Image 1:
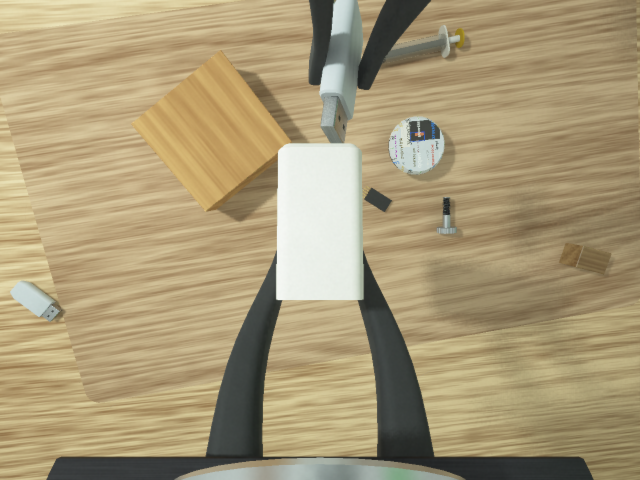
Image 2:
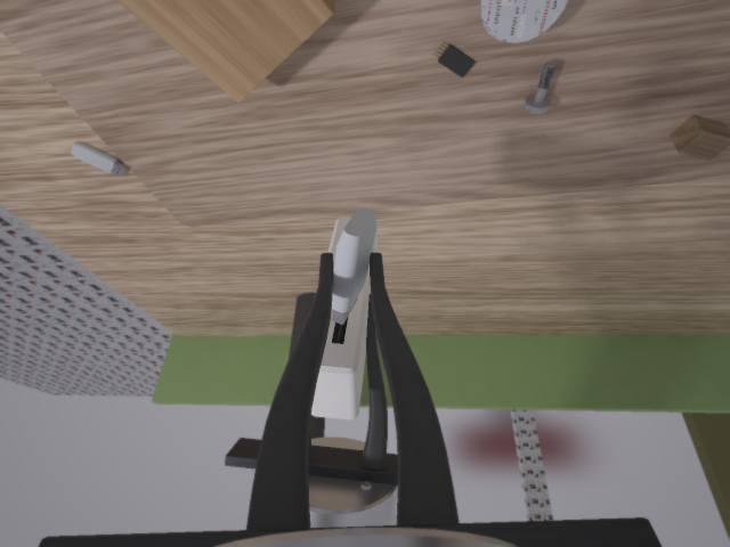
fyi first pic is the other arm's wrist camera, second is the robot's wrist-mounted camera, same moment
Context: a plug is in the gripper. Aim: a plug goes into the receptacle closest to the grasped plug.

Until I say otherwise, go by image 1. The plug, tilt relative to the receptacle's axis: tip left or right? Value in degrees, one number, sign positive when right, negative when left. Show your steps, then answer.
Tip at (332, 136)
30 mm back along its center line: (344, 52)
If it were straight, that would be at (332, 52)
The difference has a component of 12.4 px right
At about 2.94 px/mm, that's 12.4 / 2.94 = 4.2 mm
Its back end leans asin(4.2 / 30) = 8° that way, so its tip points left
Answer: -8
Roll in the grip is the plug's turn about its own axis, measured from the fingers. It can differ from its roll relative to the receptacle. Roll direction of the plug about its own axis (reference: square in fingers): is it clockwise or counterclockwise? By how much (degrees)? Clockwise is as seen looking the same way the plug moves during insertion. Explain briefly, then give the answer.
Across its tip, its midline runs from (325, 136) to (339, 136)
Square in the fingers, that would run from (325, 135) to (339, 138)
So it's rolled about 24° clockwise
Answer: clockwise, 24°
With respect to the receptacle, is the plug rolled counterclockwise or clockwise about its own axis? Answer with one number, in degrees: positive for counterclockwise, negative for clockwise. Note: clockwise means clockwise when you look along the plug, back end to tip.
-16
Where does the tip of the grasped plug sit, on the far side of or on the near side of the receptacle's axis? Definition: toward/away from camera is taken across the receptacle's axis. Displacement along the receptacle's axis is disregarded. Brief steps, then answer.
Image 1: tip at (332, 136), receptacle at (326, 165)
Image 2: tip at (345, 309), receptacle at (340, 328)
Let g be the gap along the axis, d the offset away from image 1's camera, and s the offset to the right in image 1
s ≈ 2.1 mm
In image 1 it looks 9.3 mm out along the axis: 0.95 g - 0.32 d = 9.3
In image 2 it looks 7.2 mm out along the axis: 0.6 g + 0.78 d - 0.18 s = 7.2
Solving: g = 10.4 mm, d = 1.7 mm
Answer: far side
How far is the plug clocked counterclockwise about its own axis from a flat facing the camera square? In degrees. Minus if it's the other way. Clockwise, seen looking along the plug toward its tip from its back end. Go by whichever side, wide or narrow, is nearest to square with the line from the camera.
-17
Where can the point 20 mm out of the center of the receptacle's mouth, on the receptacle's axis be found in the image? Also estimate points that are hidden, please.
(326, 106)
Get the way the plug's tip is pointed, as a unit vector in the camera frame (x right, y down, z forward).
[-0.14, 0.99, -0.09]
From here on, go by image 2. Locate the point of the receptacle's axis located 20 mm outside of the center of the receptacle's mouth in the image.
(338, 296)
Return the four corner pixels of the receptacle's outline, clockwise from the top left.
(337, 313), (348, 314), (343, 344), (331, 343)
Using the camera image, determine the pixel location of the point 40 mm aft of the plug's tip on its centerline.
(357, 234)
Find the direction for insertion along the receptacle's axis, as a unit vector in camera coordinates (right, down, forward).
[0.00, 0.71, 0.71]
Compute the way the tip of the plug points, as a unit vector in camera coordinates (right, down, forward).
[-0.14, 0.68, 0.71]
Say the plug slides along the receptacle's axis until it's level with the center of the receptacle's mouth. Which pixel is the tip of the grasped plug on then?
(345, 325)
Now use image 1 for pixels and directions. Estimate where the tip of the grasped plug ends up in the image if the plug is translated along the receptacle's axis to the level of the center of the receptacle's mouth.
(332, 167)
